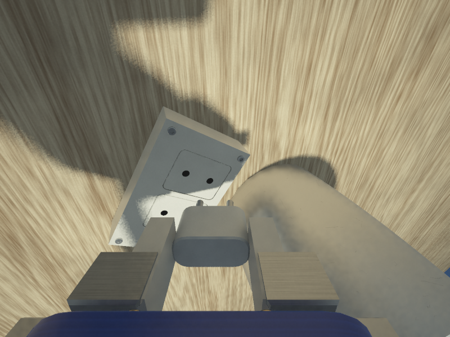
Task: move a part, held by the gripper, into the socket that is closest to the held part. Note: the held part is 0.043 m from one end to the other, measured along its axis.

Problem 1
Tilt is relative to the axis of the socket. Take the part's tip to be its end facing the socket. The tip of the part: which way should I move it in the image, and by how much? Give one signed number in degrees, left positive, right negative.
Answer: 15°
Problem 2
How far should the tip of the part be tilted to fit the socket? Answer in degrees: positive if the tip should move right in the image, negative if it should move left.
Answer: -15°
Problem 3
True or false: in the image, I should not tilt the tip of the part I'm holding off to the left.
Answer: False
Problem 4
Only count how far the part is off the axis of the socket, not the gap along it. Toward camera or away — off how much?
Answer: 8 mm away from the camera.
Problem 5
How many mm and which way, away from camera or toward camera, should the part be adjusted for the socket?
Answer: 8 mm toward the camera.
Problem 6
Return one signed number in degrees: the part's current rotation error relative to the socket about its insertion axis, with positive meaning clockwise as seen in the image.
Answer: -30
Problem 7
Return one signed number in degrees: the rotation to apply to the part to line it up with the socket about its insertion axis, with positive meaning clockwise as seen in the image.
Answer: 30
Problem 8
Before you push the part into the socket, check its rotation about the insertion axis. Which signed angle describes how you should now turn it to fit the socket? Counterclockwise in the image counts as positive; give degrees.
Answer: -30°
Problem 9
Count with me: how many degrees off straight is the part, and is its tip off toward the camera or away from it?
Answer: 15 degrees, away from the camera.
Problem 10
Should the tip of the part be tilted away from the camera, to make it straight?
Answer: No
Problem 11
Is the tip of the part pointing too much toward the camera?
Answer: No
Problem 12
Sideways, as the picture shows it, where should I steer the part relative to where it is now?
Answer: Further left
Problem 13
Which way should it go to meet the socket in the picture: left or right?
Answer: Left
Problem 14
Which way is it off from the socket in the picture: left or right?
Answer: Right
